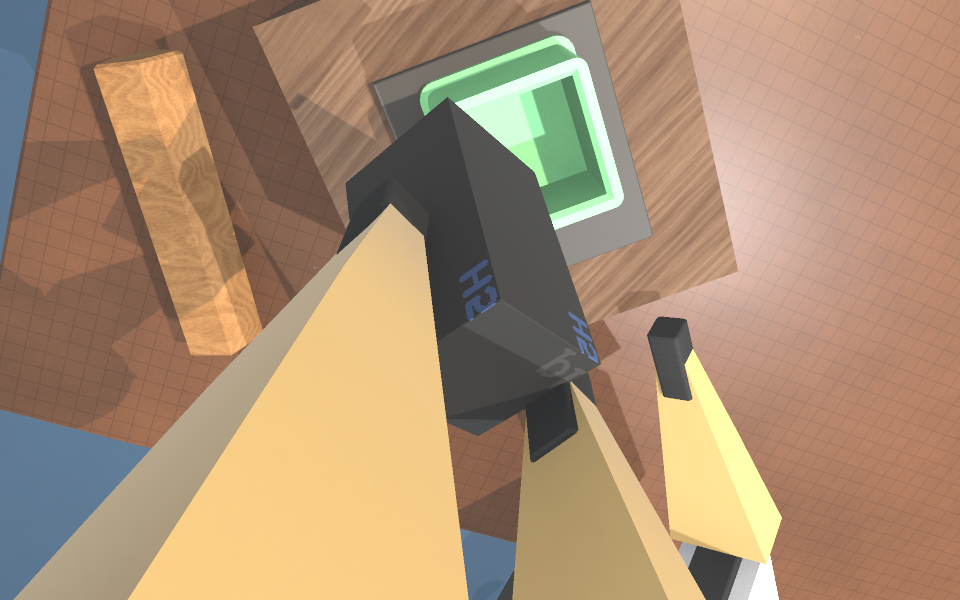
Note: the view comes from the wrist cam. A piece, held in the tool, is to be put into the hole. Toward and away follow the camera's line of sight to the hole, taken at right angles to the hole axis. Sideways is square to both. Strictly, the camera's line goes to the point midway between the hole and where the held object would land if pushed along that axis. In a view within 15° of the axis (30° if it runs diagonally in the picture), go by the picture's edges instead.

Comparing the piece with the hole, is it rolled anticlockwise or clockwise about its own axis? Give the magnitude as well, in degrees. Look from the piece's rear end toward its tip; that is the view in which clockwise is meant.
anticlockwise, 24°
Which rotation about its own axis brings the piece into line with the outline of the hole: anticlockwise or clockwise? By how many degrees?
clockwise, 24°
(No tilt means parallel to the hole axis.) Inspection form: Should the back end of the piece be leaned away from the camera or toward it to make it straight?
The back end should be leaned 25° toward the camera.
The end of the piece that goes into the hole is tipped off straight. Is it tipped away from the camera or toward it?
toward
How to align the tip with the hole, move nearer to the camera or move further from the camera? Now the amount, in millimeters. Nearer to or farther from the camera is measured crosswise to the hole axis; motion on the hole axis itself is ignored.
further, 11.9 mm
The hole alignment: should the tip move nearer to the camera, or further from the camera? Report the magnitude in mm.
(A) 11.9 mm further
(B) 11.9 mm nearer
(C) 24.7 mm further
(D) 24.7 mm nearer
A
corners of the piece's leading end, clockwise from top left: (345, 182), (447, 96), (534, 171), (437, 244)
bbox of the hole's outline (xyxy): [448, 75, 608, 238]
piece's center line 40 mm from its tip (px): (478, 334)
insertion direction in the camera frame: [-0.09, -0.43, 0.90]
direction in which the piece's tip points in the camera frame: [-0.18, -0.76, 0.62]
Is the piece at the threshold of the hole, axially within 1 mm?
no
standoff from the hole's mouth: 26.3 mm
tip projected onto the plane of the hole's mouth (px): (436, 144)
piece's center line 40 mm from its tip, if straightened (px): (455, 250)
